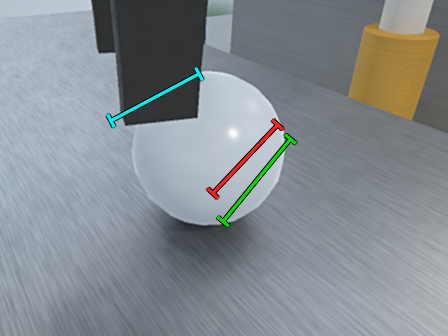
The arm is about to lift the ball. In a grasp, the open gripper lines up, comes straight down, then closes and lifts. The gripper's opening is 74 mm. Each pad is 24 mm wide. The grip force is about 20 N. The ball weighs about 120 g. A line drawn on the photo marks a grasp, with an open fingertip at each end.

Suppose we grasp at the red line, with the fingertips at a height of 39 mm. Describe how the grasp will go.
It's held firmly, and lifts cleanly.
